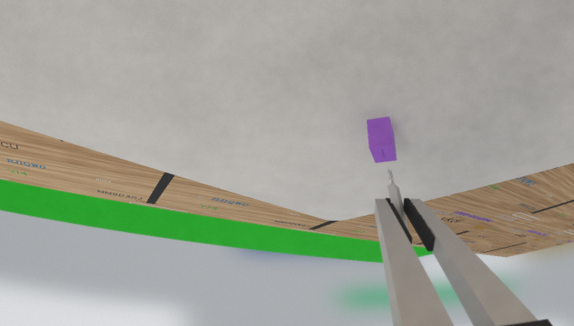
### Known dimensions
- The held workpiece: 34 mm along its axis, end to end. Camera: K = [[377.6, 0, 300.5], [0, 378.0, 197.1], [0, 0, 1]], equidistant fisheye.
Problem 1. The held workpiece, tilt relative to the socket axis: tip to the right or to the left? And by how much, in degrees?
9 degrees left
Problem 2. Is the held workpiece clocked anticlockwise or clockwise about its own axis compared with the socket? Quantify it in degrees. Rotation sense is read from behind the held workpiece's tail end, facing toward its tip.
6 degrees anticlockwise
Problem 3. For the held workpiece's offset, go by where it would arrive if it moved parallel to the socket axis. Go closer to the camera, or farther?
Farther.
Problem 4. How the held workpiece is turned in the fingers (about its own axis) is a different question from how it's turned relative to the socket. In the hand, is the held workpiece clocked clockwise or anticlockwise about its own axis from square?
anticlockwise
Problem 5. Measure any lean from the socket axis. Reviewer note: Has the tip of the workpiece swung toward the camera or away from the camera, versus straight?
The tip has swung 9° toward the camera.
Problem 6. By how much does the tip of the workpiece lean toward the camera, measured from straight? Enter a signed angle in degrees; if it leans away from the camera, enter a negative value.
9°
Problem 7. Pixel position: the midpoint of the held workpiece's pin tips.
(389, 170)
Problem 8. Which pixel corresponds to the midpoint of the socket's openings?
(383, 154)
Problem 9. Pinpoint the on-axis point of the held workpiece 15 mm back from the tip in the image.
(396, 201)
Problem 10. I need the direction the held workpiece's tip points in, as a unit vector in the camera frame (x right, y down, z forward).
[-0.18, -0.96, 0.21]
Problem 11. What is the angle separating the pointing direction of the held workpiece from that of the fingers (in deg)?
57
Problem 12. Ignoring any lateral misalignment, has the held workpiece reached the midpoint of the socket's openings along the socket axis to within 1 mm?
no
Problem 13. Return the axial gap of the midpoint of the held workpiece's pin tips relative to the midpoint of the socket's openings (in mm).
10.3
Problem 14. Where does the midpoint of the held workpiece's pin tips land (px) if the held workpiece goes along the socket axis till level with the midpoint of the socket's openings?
(387, 150)
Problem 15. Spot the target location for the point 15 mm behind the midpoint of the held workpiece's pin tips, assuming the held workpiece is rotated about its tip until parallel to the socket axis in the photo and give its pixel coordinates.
(391, 201)
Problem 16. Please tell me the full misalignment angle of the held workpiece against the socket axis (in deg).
12
